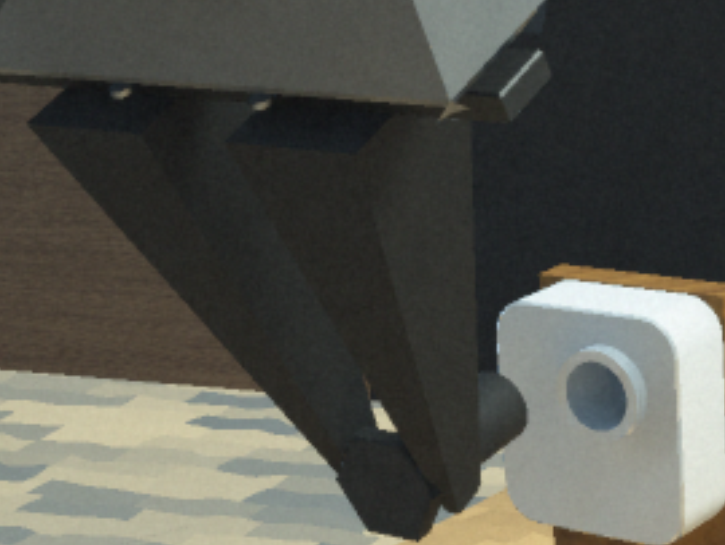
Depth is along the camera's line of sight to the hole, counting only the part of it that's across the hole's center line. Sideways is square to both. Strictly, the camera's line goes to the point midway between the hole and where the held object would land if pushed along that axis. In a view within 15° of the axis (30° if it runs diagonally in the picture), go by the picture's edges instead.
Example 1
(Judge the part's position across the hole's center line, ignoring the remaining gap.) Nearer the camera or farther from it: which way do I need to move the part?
Farther from it.

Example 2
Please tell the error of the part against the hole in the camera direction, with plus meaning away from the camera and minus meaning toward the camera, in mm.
-4.5 mm

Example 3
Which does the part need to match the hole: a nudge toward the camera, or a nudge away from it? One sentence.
It needs a nudge away from the camera.

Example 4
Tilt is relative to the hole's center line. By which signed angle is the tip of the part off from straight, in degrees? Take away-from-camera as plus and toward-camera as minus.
-4.0°

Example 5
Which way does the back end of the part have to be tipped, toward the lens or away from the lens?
Toward the lens

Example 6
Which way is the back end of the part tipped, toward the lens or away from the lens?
Away from the lens

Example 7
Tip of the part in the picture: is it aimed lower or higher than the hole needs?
higher

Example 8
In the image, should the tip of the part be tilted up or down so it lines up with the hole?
down

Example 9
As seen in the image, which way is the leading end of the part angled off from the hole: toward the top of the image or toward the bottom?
top

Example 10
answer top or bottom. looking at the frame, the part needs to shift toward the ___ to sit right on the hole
bottom
